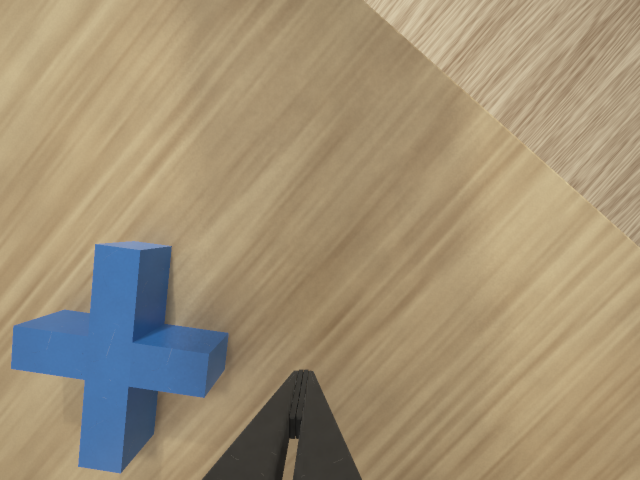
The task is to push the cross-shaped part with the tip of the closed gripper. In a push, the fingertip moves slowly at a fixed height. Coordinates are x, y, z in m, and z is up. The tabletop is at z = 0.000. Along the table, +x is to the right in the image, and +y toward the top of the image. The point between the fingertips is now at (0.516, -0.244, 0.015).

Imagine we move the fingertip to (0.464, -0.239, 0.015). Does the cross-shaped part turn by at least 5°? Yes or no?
No
